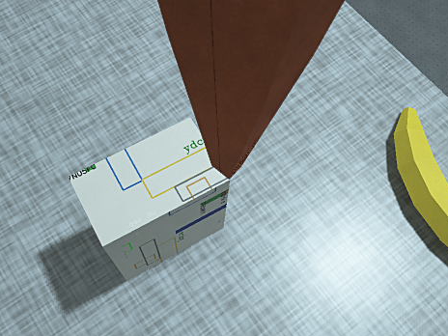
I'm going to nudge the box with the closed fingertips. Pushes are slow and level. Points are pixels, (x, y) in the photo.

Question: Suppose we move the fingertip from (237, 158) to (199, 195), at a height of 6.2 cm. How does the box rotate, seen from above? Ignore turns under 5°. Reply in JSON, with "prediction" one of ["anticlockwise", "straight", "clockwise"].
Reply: {"prediction": "clockwise"}
